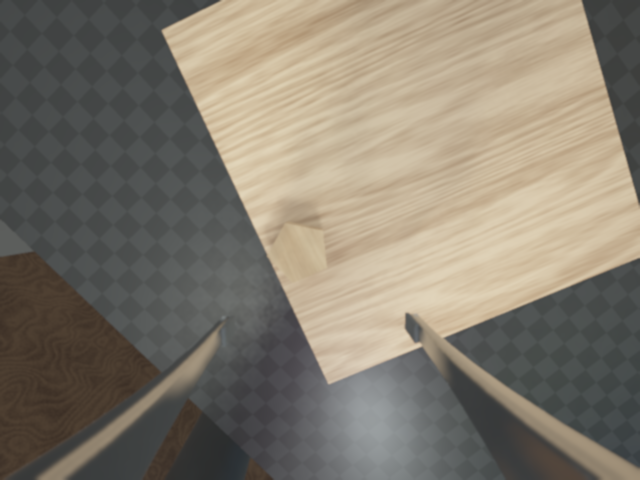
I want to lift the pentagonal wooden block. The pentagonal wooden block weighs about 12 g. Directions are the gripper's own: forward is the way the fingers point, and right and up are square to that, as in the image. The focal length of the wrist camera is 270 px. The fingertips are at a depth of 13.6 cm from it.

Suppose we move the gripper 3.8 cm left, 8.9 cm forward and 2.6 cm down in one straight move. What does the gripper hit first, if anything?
The table

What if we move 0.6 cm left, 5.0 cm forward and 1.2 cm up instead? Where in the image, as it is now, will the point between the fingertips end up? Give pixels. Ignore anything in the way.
(310, 272)

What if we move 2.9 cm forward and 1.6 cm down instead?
(320, 326)

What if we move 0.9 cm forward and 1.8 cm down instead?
(320, 345)

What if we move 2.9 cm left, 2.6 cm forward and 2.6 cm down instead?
(273, 343)

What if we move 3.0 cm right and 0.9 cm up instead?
(379, 303)

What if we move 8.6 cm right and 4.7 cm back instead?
(579, 378)

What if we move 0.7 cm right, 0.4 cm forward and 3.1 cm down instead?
(334, 373)

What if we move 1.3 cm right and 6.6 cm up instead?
(346, 187)
